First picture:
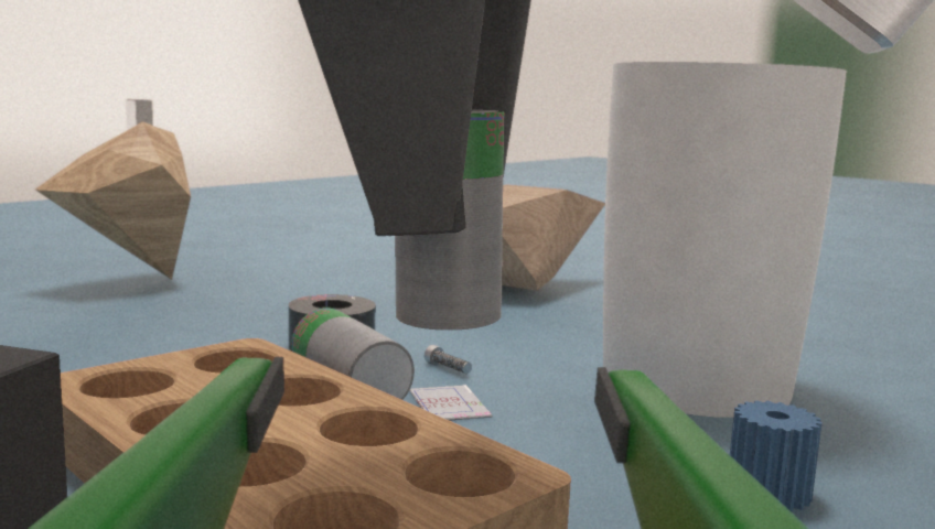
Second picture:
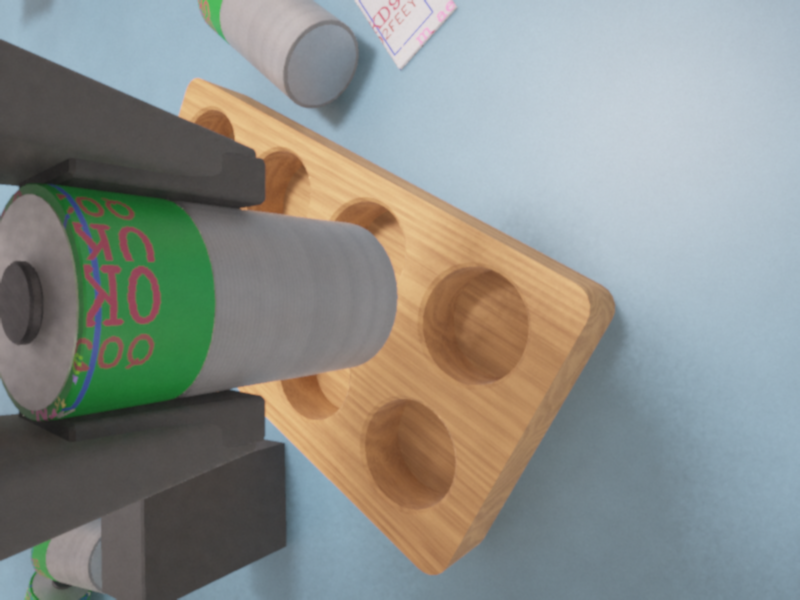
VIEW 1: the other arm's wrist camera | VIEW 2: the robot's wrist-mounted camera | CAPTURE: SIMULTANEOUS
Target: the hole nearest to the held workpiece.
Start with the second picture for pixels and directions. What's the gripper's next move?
Shift the held workpiece 7.1 mm down in the image and 6.2 mm toward the camera. Then guide it straight in.
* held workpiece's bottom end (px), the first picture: (448, 316)
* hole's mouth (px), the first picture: (460, 469)
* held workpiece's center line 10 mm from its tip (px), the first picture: (448, 277)
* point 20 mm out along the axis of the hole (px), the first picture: (463, 392)
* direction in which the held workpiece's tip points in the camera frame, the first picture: [-0.01, 0.98, 0.20]
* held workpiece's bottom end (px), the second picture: (341, 295)
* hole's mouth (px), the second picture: (470, 325)
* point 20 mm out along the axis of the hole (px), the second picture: (422, 330)
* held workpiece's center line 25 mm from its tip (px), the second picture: (222, 298)
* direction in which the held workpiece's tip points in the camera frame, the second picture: [0.60, -0.02, 0.80]
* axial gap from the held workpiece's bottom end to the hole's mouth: 36.4 mm
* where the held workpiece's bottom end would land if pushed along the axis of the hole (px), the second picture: (445, 295)
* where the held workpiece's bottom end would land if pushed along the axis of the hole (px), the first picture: (443, 455)

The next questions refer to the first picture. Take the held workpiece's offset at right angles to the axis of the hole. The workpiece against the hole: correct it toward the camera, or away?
toward the camera

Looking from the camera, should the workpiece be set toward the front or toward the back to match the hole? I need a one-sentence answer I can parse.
It should be set toward the front.
